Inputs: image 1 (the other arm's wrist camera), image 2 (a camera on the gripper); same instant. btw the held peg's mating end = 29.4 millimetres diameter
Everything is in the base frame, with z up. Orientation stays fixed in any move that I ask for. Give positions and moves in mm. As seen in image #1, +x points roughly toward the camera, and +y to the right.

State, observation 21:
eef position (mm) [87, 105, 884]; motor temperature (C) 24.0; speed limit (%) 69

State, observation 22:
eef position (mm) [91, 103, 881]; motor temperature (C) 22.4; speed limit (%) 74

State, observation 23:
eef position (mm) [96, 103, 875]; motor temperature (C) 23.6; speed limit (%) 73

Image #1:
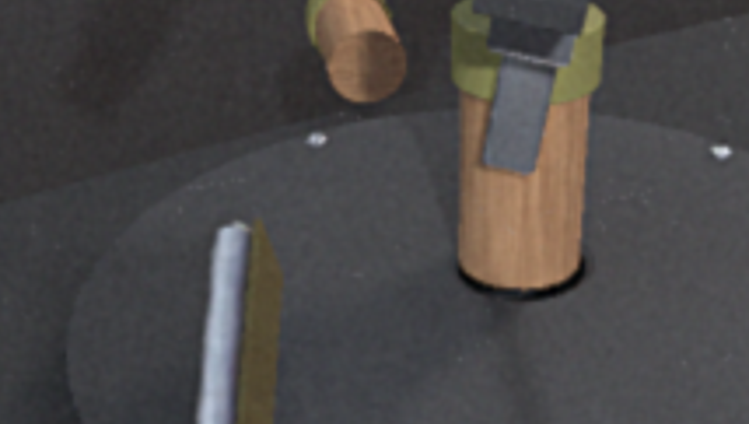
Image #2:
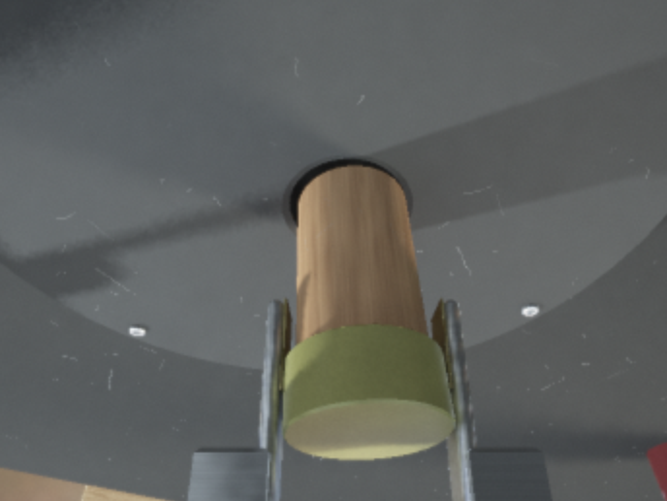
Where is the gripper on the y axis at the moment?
103

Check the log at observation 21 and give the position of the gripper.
[87, 105, 884]

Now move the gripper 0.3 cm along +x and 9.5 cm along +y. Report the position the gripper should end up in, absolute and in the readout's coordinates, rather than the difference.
[99, 198, 875]
